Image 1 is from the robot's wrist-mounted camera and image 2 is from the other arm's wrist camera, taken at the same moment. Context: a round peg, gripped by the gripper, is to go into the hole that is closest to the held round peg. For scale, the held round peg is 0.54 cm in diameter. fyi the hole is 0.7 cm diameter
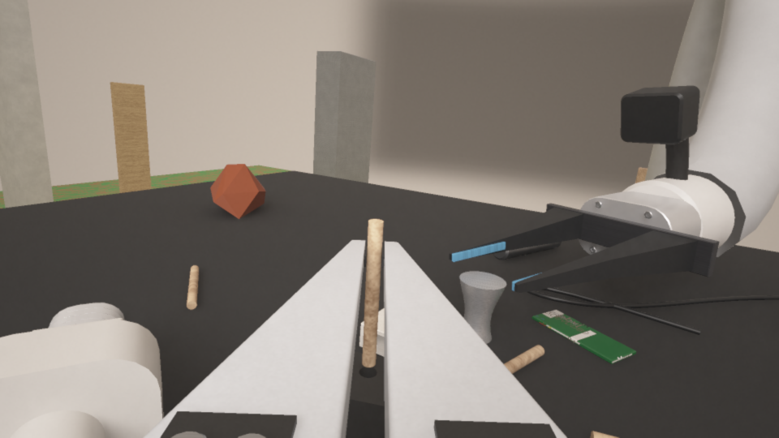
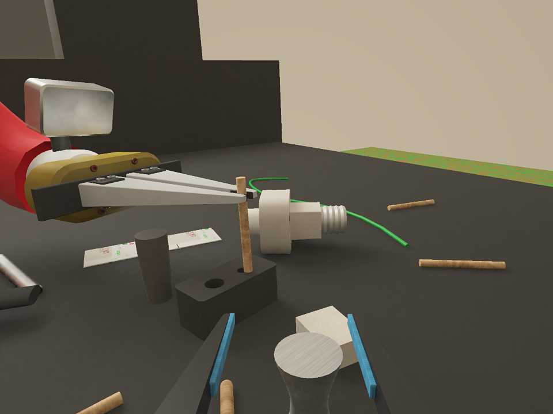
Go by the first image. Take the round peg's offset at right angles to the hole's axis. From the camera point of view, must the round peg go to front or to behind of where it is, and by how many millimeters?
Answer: To front, 4.8 mm
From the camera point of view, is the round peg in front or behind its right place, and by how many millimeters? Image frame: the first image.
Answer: Behind, 4.8 mm
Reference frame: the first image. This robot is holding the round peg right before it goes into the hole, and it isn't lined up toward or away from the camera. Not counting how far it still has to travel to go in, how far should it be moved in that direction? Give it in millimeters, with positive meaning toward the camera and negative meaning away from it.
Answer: +4.8 mm
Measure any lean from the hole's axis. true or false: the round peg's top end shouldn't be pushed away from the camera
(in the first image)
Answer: false
